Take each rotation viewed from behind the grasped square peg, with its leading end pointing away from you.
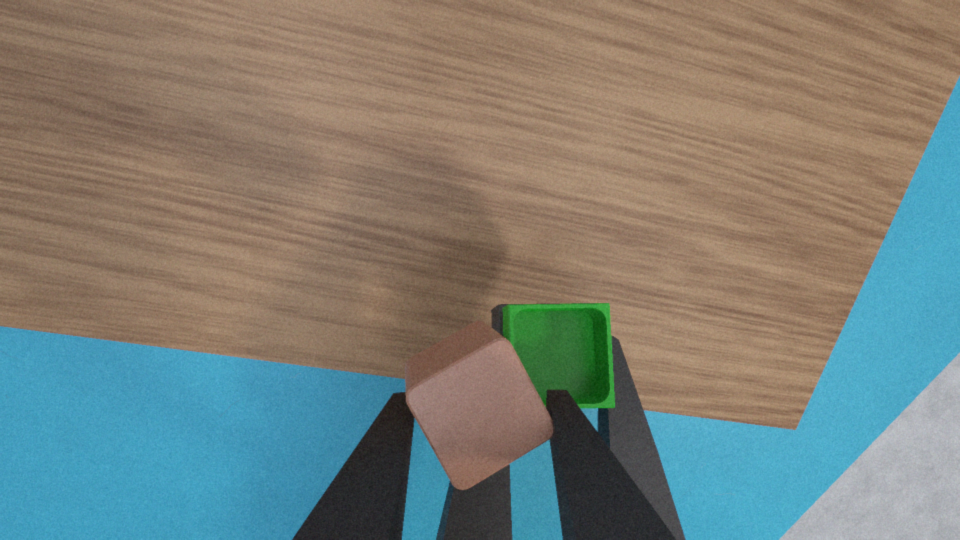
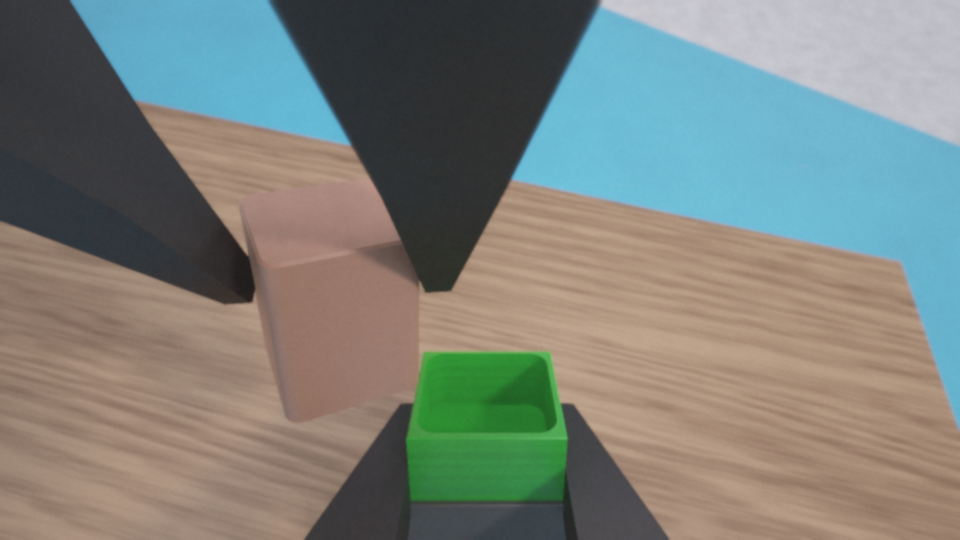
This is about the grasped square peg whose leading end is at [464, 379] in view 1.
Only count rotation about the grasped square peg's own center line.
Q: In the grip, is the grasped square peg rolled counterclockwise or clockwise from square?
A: counterclockwise
